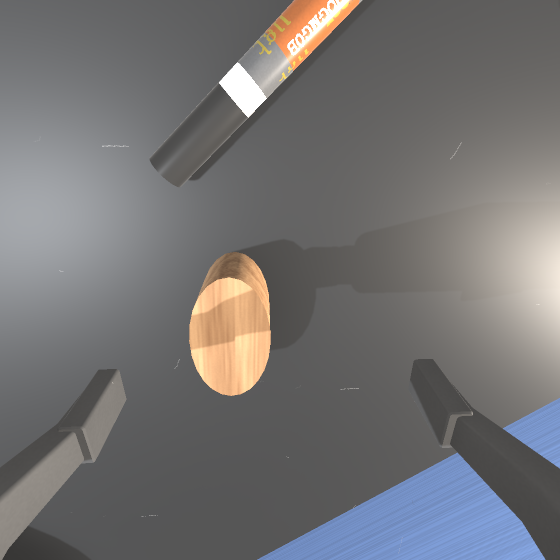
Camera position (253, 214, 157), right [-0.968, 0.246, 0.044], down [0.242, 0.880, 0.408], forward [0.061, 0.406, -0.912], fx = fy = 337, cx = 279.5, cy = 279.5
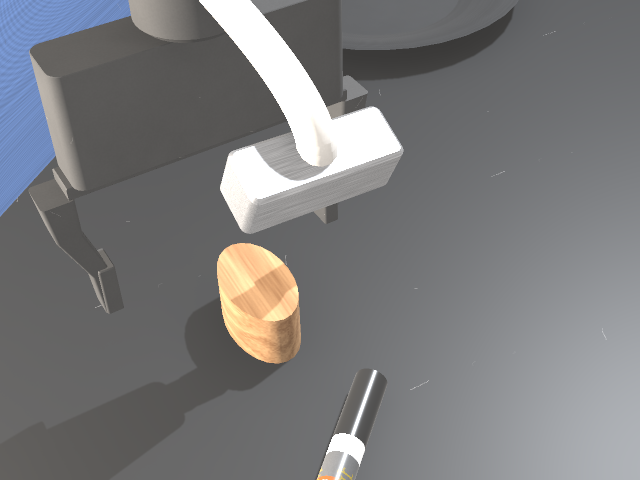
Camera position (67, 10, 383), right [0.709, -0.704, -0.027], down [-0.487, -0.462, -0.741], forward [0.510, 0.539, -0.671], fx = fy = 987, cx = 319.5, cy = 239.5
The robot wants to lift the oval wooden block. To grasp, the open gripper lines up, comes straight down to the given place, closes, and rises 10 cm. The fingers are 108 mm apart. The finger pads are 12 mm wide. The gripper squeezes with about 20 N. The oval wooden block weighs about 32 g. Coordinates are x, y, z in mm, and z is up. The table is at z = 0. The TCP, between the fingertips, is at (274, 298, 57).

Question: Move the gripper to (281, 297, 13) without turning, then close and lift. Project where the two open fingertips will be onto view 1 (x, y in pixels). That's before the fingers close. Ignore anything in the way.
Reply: (143, 324) and (361, 318)

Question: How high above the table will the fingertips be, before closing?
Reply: 13 mm

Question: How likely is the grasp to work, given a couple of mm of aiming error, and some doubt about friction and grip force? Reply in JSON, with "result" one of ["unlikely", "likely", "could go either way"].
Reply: {"result": "likely"}

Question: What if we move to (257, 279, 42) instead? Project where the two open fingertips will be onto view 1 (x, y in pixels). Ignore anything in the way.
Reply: (158, 312) and (433, 305)

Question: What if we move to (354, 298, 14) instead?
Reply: (5, 361) and (222, 354)

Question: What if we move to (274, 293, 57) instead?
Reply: (118, 375) and (409, 365)

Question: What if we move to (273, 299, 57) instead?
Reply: (127, 387) and (412, 377)

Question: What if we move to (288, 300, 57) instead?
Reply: (89, 398) and (373, 388)

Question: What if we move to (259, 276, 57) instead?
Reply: (137, 325) and (447, 316)

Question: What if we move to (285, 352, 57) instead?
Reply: (153, 483) and (396, 472)
